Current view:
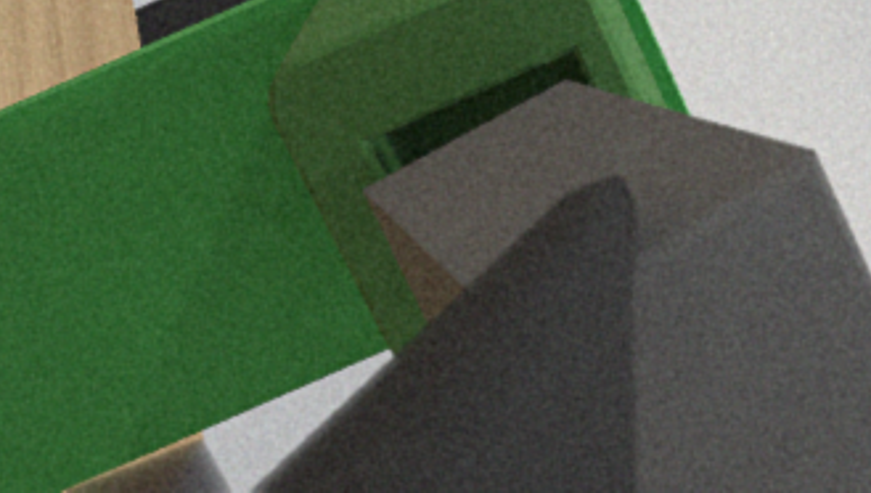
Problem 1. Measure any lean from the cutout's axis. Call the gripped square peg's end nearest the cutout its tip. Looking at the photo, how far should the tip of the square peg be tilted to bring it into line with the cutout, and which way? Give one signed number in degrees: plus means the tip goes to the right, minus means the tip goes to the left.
14.8°
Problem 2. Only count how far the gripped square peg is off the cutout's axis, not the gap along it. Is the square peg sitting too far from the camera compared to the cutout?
Yes
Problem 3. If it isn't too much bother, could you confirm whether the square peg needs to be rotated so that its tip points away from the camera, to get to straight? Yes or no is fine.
No
